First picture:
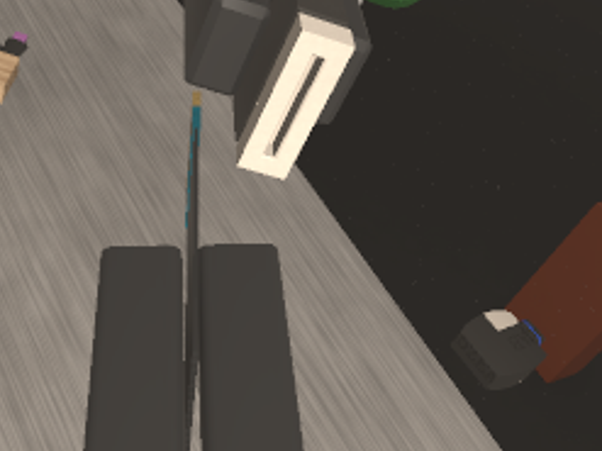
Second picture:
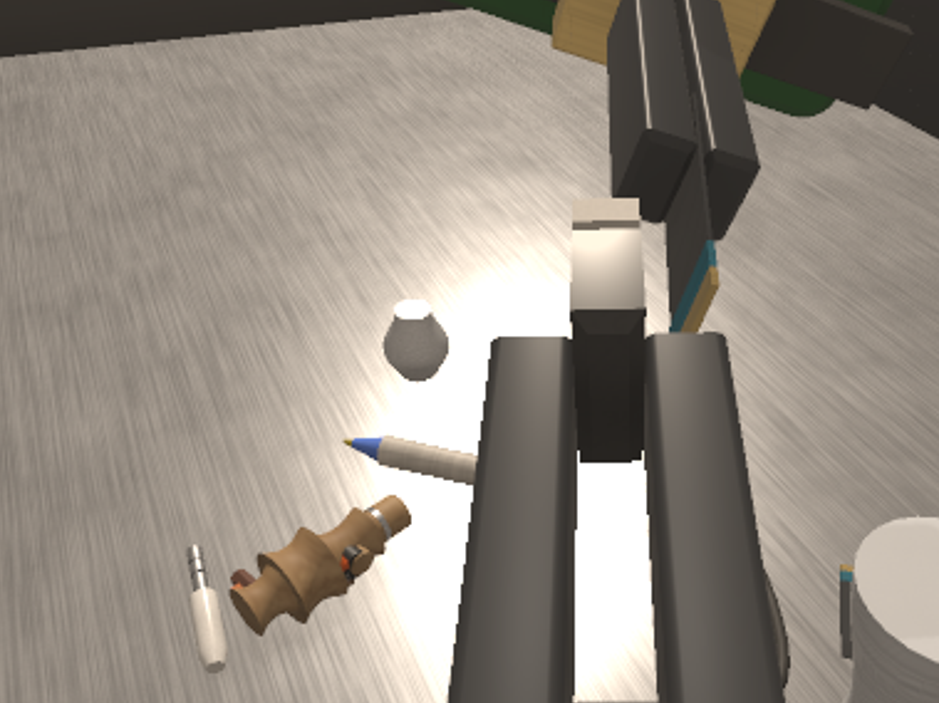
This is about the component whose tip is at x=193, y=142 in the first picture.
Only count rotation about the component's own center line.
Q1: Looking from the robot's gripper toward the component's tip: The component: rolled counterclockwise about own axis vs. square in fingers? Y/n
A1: no

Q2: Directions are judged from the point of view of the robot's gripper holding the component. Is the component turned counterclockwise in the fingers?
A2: no

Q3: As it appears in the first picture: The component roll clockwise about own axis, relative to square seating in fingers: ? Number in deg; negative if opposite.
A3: 4

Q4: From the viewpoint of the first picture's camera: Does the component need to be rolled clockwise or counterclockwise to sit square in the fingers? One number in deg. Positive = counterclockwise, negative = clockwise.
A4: 4
